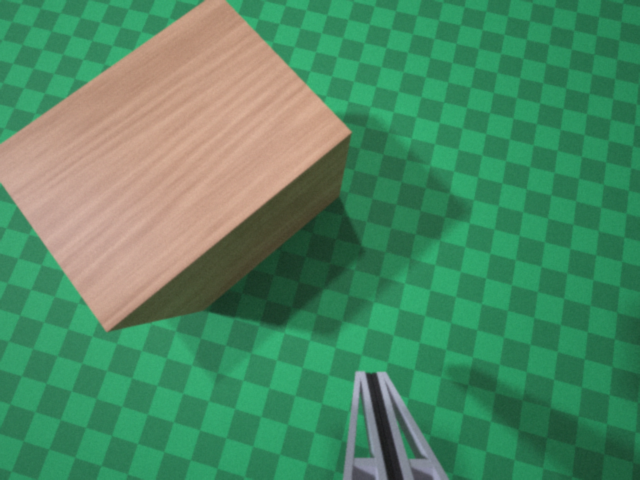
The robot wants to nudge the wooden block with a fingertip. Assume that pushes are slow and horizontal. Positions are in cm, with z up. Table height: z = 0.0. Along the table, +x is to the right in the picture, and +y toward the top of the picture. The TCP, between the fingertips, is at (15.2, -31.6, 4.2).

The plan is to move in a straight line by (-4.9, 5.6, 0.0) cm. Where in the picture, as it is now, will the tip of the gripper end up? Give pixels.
(223, 204)

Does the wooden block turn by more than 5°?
No.

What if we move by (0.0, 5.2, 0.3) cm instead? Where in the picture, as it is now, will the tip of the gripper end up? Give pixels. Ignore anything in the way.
(367, 213)

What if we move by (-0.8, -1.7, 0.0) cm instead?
(344, 439)

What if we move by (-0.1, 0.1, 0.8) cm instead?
(370, 383)

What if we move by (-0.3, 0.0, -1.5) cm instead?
(353, 364)

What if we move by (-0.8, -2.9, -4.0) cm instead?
(338, 418)
